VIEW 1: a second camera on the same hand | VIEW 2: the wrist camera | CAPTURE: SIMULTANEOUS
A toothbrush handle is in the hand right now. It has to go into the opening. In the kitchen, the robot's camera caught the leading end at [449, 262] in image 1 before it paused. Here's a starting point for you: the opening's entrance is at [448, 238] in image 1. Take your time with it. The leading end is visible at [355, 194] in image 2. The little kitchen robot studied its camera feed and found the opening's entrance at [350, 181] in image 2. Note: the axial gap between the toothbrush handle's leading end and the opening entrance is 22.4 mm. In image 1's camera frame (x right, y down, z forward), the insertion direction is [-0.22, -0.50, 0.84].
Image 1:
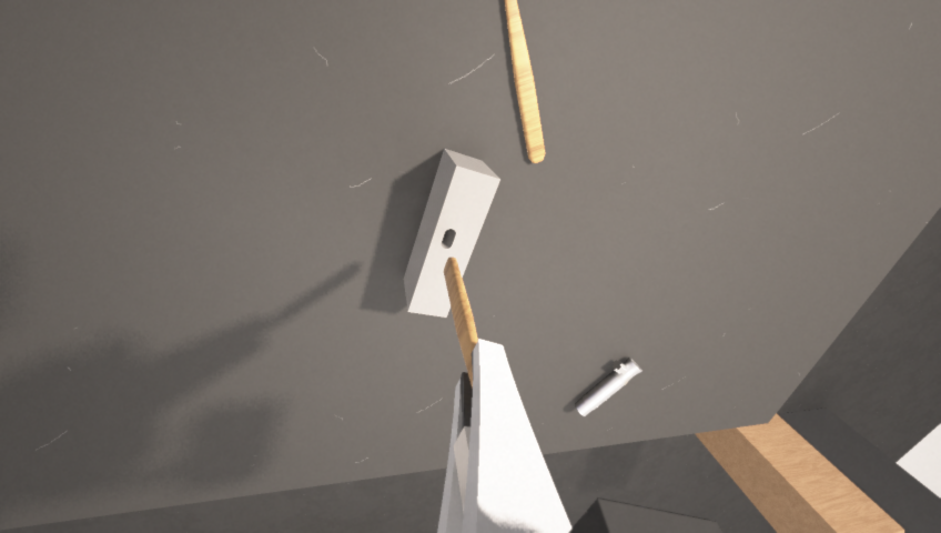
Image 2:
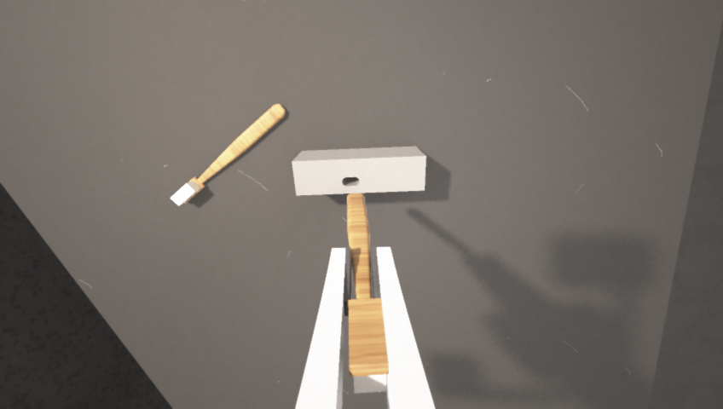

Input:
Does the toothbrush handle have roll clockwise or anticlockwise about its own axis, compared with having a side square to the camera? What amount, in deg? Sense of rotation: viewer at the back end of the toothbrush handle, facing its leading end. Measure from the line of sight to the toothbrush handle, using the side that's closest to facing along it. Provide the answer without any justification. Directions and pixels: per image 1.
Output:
Clockwise, 32°
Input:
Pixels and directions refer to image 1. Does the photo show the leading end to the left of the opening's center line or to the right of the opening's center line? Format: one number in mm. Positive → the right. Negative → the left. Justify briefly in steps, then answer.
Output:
Leading end at [449, 262], opening at [448, 238]
Gap along the axis ≈ 22.4 mm
Pushed straight in, it lands at [442, 243]
Its miss has a component of 7.3 px to the left
Scale that way ≈ 1.73 px/mm
Offset = 7.3 / 1.73 = 4.2 mm
Answer: -4.2
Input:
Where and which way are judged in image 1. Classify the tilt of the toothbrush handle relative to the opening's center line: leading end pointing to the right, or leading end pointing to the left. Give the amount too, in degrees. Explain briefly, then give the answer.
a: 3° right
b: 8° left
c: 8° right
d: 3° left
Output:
Leading end at [449, 262]
50 mm back along its center line: [464, 324]
If it were straight, that would be at [470, 321]
The difference has a component of 6.5 px to the left
At about 2.41 px/mm, that's 6.5 / 2.41 = 2.7 mm
Its back end leans asin(2.7 / 50) = 3° that way, so its leading end points to the right
Answer: a
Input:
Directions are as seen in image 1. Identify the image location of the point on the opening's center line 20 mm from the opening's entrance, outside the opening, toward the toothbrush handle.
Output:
[455, 255]
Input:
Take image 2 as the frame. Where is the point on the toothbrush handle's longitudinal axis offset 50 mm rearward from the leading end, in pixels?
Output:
[358, 231]
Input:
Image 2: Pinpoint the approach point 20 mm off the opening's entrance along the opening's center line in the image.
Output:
[350, 190]
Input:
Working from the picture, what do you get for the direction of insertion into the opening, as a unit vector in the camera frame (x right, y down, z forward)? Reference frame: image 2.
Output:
[-0.01, -0.37, 0.93]
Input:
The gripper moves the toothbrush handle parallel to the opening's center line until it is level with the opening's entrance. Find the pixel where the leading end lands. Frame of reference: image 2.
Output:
[355, 184]
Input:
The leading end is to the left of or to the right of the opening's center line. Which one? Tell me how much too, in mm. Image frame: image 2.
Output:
Right, 3.9 mm
